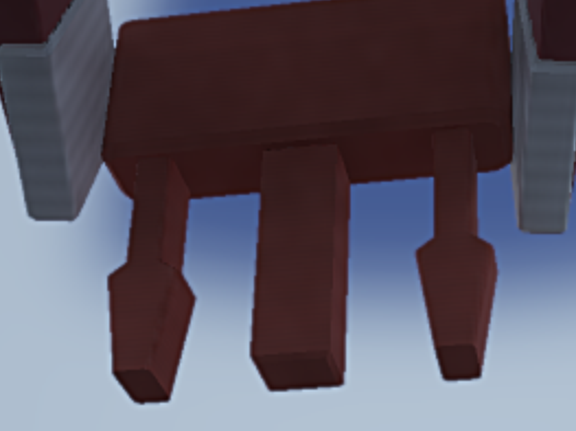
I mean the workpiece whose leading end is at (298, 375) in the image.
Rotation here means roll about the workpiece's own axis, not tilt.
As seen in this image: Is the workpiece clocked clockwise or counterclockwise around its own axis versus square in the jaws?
Counterclockwise

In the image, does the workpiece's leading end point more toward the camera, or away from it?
Toward

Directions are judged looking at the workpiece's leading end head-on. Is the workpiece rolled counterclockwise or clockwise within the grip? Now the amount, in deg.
Counterclockwise, 10 degrees

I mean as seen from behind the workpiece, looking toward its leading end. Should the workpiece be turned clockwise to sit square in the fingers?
No

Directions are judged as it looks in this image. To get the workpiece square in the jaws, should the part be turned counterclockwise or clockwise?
Clockwise
